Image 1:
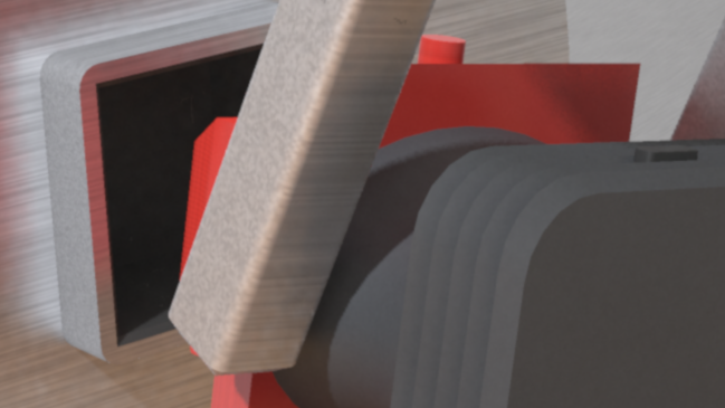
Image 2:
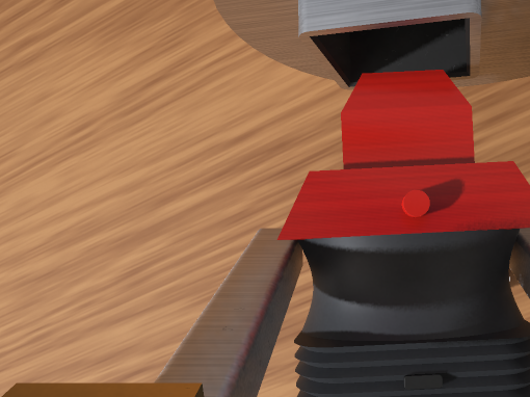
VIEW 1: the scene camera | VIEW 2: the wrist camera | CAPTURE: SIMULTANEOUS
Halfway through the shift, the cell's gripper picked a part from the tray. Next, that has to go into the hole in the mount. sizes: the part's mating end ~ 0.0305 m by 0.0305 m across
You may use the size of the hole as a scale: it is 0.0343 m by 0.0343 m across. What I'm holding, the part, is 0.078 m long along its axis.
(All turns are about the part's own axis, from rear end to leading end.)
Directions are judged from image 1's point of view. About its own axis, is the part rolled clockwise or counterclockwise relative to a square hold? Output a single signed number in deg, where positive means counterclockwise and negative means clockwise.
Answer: 0
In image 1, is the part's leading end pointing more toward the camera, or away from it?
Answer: Away
